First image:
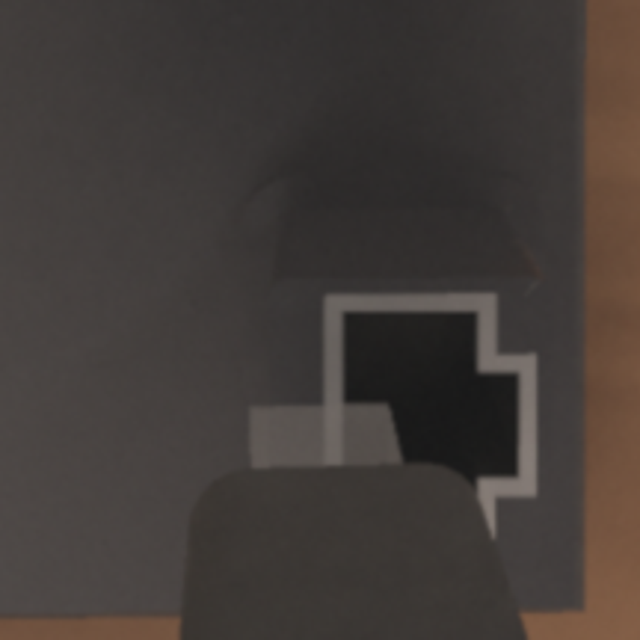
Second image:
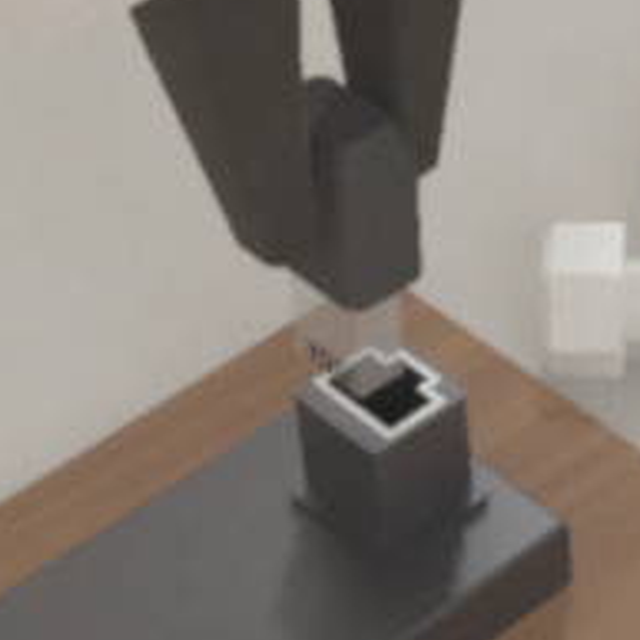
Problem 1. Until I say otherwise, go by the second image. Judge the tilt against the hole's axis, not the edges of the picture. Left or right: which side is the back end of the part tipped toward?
Right

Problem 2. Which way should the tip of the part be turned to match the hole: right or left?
Right

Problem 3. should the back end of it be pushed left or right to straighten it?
left

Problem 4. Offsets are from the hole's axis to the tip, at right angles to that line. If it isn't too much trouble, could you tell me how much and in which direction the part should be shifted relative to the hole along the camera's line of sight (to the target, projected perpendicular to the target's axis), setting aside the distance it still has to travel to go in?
4.1 mm away from the camera

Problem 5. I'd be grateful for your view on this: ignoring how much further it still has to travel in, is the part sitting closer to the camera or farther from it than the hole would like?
closer

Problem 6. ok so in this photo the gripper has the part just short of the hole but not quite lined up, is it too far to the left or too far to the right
too far to the left

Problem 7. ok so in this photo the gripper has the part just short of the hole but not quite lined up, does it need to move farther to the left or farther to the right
farther to the right
